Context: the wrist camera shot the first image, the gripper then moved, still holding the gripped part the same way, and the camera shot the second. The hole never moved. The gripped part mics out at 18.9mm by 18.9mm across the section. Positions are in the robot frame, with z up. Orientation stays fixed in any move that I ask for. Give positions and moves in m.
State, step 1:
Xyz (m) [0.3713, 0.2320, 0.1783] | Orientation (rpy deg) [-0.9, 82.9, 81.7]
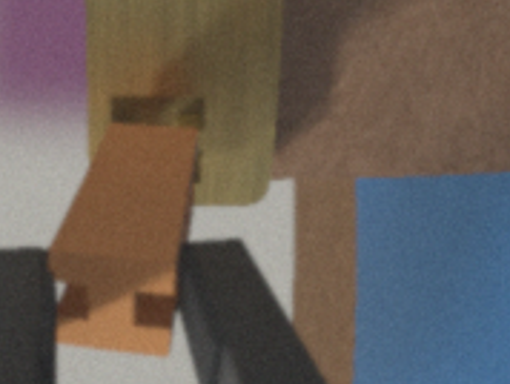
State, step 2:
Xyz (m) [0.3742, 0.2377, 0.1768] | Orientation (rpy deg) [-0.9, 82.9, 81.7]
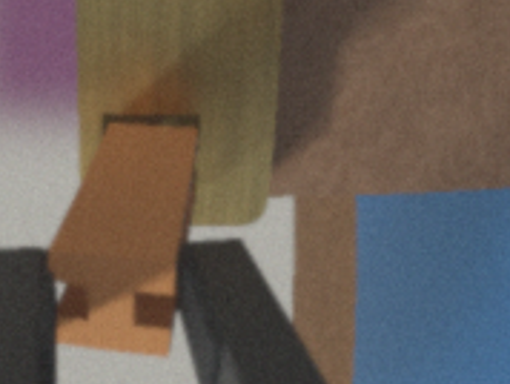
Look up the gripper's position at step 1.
[0.3713, 0.2320, 0.1783]
